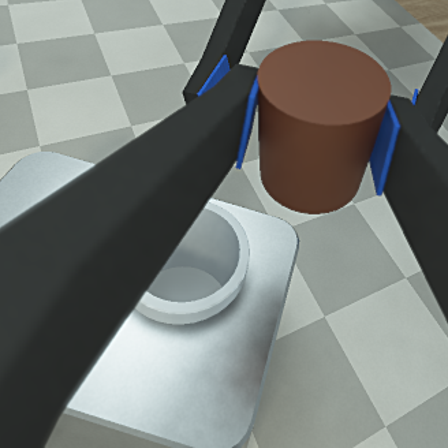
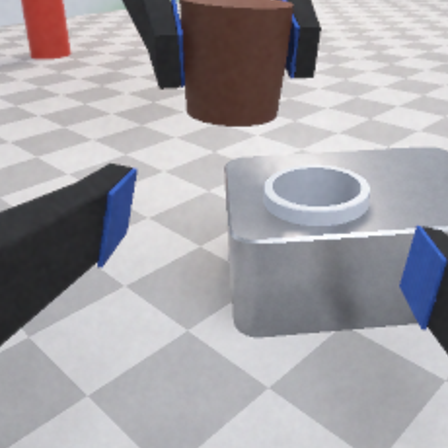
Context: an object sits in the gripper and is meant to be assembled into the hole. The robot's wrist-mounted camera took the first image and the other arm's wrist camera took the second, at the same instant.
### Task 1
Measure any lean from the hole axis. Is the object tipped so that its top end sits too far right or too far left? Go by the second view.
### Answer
right

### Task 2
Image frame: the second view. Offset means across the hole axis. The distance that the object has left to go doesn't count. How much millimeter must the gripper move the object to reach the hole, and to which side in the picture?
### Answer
27 mm to the right

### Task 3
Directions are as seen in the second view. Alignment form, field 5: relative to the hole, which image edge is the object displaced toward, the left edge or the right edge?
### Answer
Left edge

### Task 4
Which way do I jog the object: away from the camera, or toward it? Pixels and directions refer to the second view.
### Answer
away

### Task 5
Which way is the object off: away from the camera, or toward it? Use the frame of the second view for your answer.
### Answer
toward
